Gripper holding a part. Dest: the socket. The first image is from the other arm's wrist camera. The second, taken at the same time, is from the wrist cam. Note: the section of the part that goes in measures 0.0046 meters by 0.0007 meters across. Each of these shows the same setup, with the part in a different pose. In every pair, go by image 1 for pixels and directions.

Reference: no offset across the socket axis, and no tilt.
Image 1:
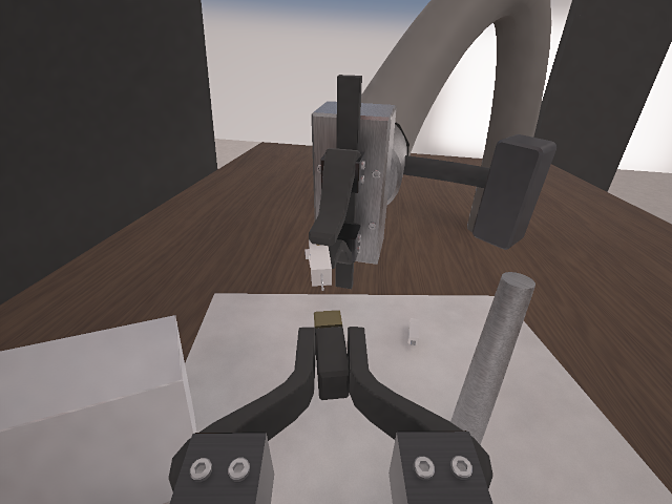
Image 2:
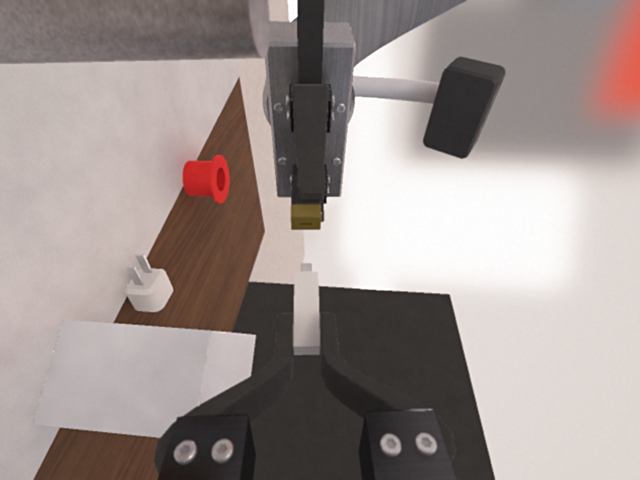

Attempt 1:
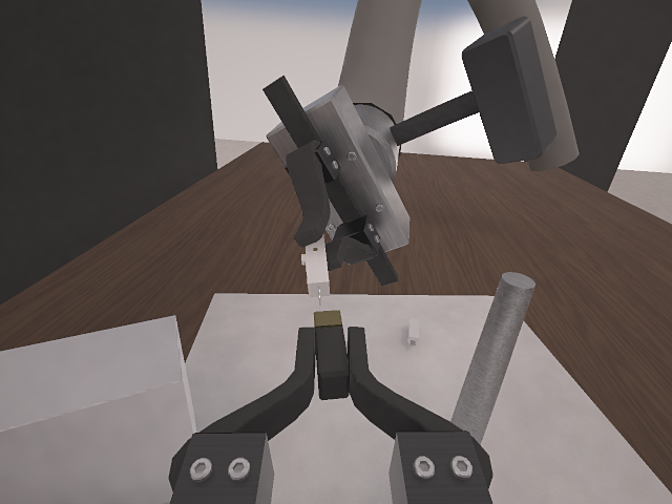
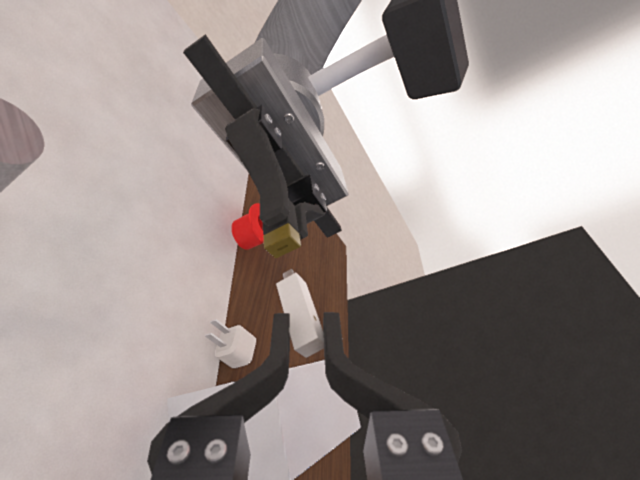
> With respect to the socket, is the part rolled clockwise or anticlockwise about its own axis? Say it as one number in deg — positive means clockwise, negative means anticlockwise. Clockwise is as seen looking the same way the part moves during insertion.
3

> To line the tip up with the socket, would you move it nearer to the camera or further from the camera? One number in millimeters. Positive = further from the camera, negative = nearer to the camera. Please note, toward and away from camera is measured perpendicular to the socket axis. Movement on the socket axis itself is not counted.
0
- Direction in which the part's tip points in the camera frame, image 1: [0.10, 0.69, -0.72]

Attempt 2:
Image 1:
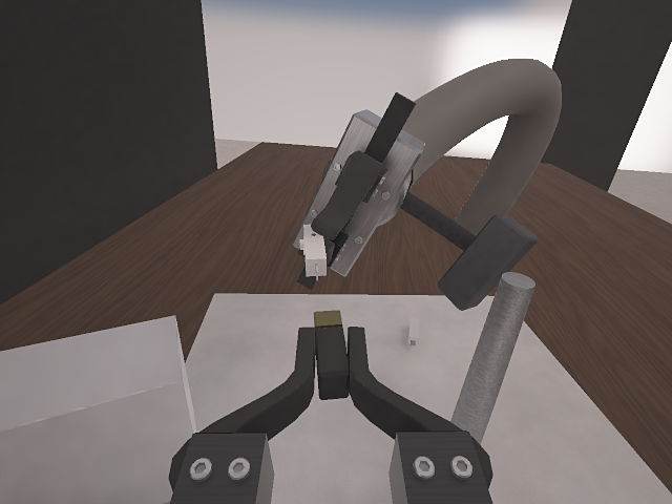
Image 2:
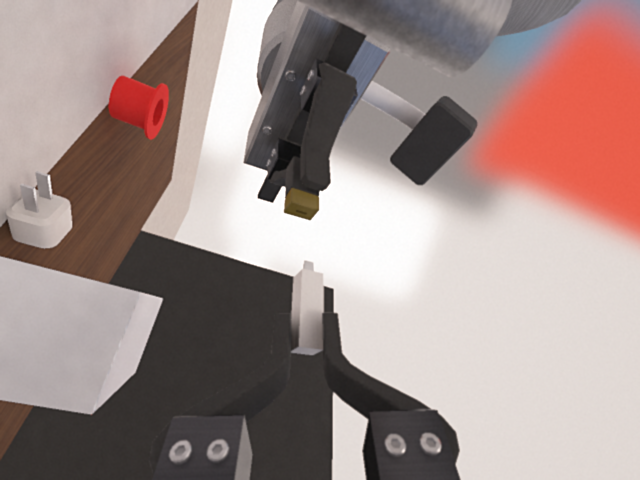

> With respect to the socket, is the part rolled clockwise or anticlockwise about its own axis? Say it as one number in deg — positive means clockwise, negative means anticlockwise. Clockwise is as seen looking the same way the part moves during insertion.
-1

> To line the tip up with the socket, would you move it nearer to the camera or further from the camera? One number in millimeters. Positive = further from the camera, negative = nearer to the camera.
5
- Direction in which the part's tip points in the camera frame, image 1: [0.11, 0.56, -0.82]

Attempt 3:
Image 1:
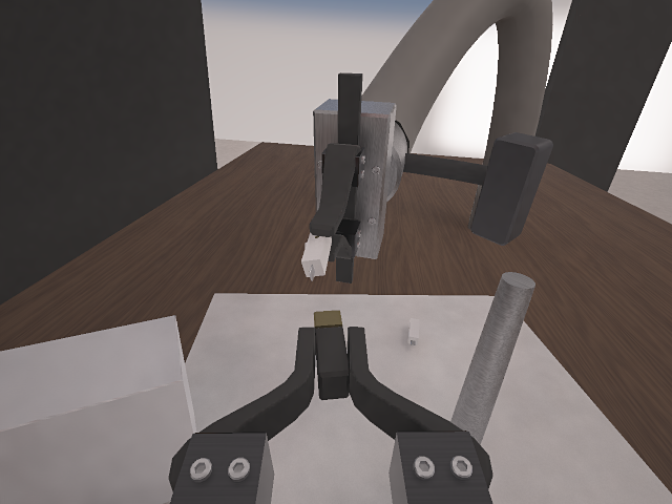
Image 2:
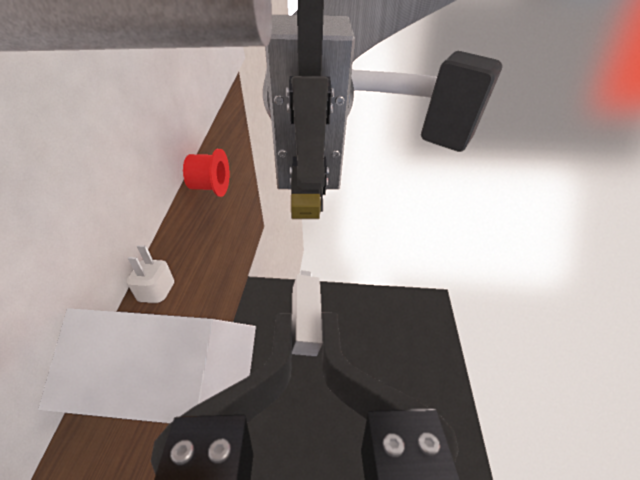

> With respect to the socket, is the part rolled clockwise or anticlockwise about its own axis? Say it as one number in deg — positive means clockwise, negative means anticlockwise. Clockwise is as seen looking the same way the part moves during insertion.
13
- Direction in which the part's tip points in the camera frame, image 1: [-0.10, 0.57, -0.82]

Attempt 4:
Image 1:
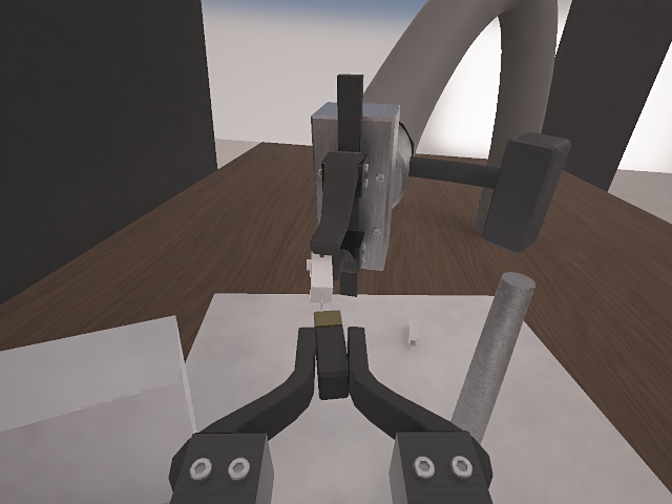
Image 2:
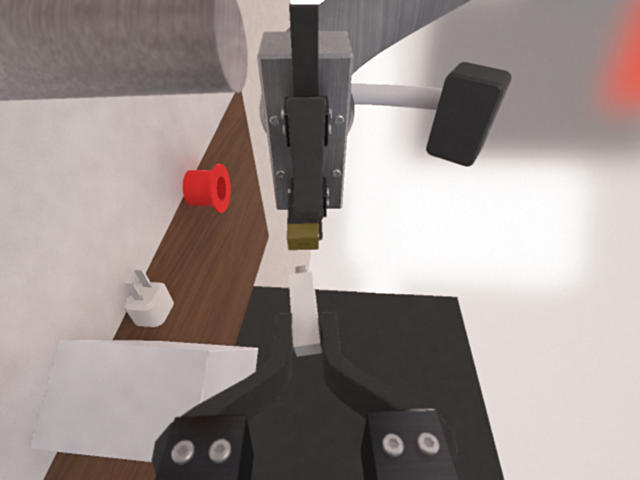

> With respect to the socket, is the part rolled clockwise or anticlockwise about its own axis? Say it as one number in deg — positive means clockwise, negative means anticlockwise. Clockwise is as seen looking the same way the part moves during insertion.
-5

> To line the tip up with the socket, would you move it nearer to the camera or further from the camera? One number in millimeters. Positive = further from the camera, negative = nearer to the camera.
-1
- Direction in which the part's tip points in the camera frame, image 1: [0.04, 0.63, -0.77]

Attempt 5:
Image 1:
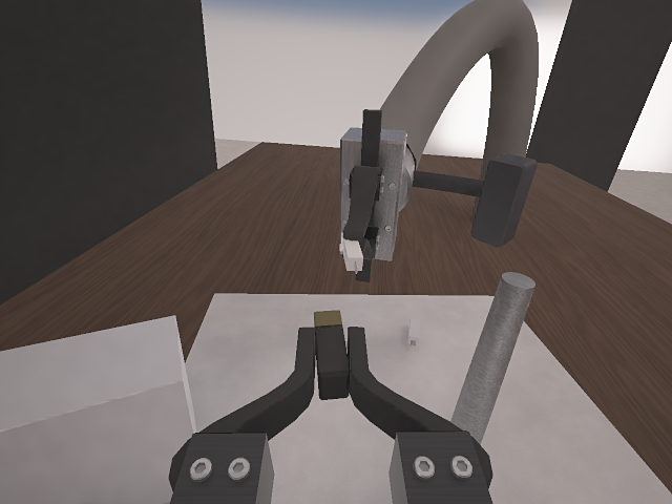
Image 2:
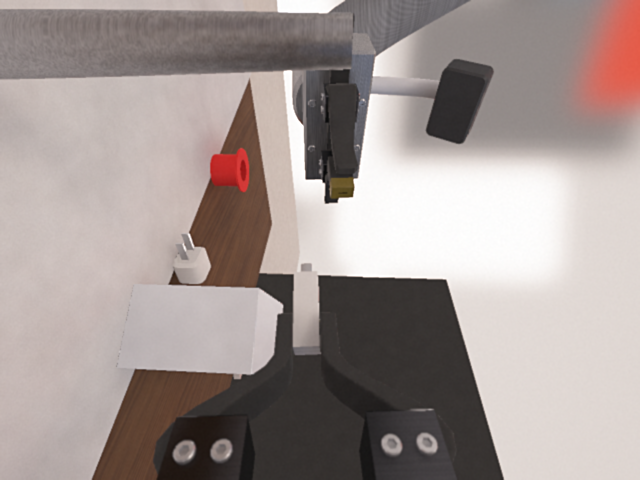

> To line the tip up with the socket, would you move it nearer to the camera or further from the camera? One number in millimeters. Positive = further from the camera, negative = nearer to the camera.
-26
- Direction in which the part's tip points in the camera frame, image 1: [0.11, 0.54, -0.84]
